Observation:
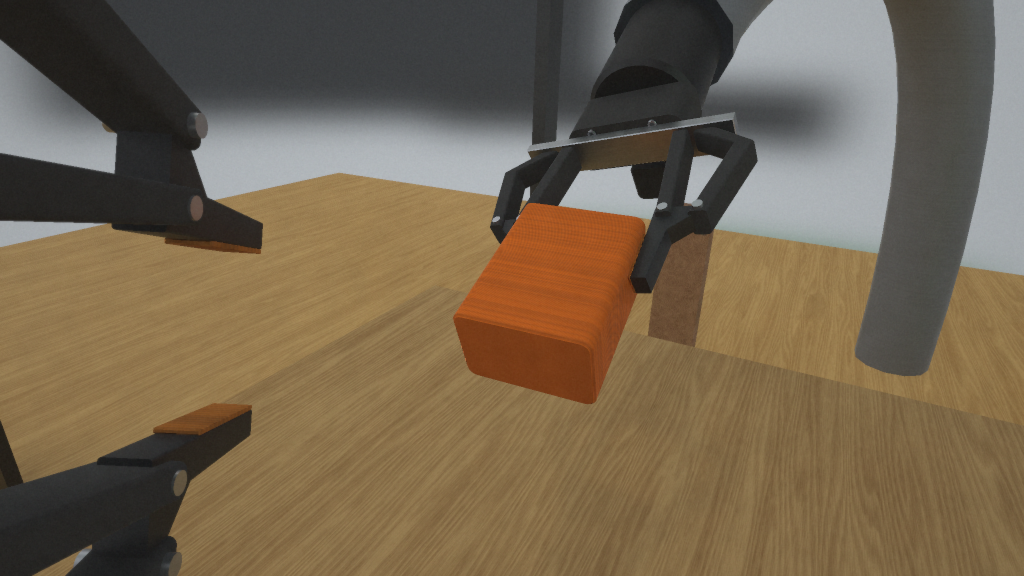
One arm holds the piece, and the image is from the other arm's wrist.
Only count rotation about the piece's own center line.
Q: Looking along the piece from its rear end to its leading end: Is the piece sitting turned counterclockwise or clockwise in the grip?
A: Counterclockwise
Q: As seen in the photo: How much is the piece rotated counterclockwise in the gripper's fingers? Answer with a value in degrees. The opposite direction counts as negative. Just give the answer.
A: -15
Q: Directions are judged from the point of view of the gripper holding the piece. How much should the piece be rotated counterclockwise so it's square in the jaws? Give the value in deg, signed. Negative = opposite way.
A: -15
